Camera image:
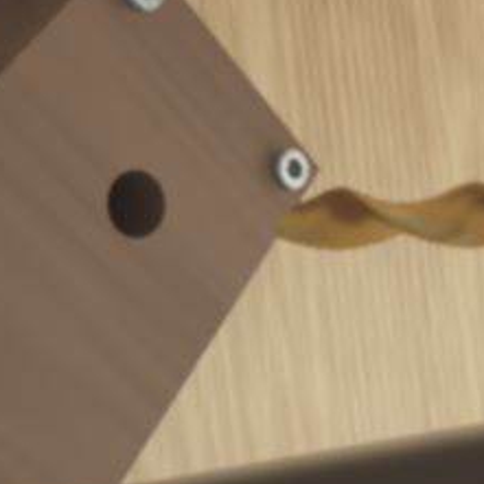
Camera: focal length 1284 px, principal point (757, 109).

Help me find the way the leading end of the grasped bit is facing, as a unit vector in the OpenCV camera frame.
[-0.92, 0.06, 0.39]
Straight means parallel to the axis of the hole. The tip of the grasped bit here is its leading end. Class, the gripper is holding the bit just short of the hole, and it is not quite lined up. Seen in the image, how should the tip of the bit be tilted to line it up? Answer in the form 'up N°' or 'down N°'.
down 3°
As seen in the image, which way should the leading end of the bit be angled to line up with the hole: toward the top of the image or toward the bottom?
bottom
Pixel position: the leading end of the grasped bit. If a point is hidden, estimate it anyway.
(297, 219)
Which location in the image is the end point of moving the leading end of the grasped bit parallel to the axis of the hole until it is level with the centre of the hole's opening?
(121, 235)
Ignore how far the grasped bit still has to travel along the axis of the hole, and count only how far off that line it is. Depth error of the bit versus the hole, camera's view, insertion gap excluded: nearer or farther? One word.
nearer
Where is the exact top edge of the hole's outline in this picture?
(133, 169)
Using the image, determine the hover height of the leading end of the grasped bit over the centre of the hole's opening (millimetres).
30.3 mm
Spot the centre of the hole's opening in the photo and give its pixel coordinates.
(136, 204)
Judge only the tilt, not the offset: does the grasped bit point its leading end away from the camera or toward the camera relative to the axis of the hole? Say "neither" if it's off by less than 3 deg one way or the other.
neither
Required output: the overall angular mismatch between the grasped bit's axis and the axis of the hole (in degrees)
3 deg
